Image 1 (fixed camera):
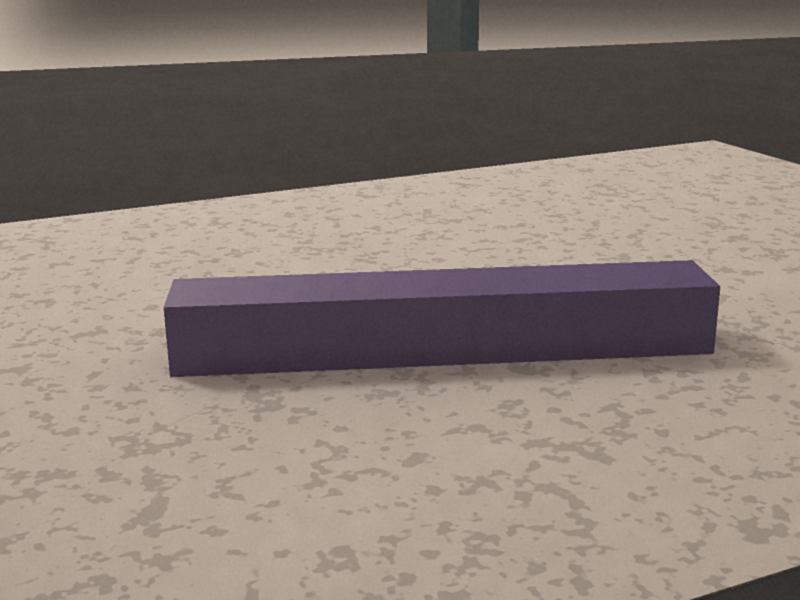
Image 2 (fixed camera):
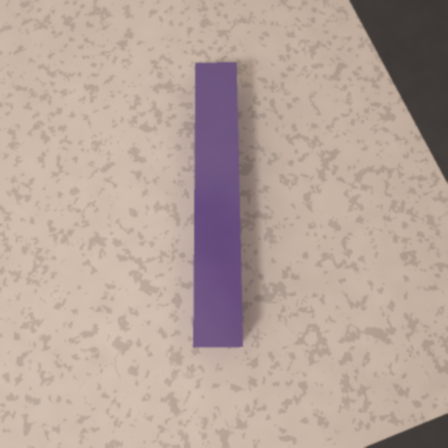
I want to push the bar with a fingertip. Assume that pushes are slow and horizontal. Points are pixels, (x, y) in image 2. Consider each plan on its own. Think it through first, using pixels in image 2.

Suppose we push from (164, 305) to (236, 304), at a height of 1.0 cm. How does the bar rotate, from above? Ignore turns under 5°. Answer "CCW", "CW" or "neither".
Center of mass: (217, 197)
Looking along the push, its line passes 6.2 cm right of the center of mass.
Pushing on the right turns it counterclockwise.
Answer: CCW

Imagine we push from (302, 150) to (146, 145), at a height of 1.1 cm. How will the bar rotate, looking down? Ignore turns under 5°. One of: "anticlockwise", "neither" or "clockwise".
Center of mass: (217, 197)
Looking along the push, its line passes 3.2 cm right of the center of mass.
Pushing on the right turns it counterclockwise.
Answer: anticlockwise

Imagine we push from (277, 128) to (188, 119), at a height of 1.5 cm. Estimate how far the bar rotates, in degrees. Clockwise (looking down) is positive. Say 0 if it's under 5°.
Center of mass: (217, 197)
Looking along the push, its line passes 4.6 cm right of the center of mass.
Pushing on the right turns it counterclockwise.
Answer: -24

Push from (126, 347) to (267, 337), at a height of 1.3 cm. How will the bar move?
Center of mass: (217, 197)
Looking along the push, its line passes 8.1 cm right of the center of mass.
Pushing on the right turns it counterclockwise.
Answer: It slides, and turns counterclockwise by about 25° (seen from above).
